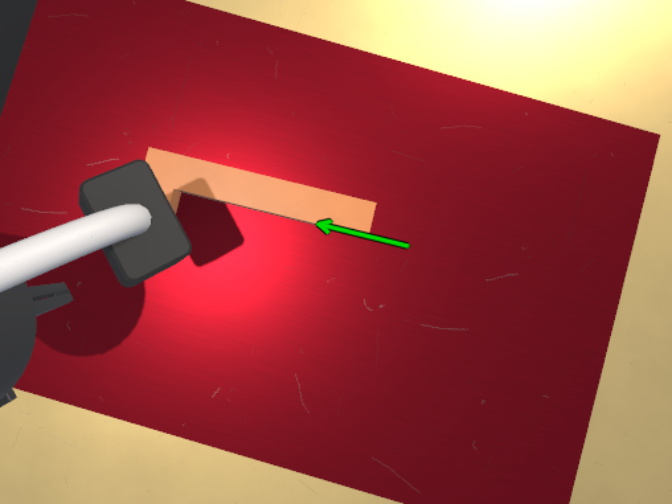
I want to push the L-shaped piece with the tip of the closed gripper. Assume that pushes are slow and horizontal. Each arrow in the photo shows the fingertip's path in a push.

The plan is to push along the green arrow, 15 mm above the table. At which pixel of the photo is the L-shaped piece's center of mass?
[230, 201]

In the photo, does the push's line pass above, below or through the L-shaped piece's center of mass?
Through it

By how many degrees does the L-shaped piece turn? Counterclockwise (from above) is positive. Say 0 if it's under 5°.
0
